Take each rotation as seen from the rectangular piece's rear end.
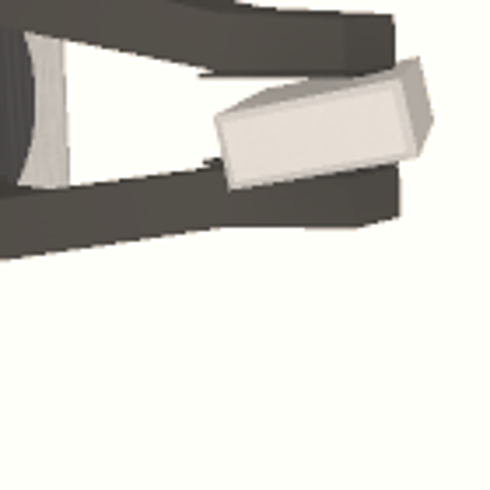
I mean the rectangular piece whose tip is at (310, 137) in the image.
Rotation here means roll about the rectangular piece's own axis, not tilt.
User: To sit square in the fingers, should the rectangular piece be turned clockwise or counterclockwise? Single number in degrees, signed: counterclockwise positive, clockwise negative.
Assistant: 9.9
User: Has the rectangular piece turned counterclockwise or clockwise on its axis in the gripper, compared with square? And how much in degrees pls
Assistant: 9.9° clockwise
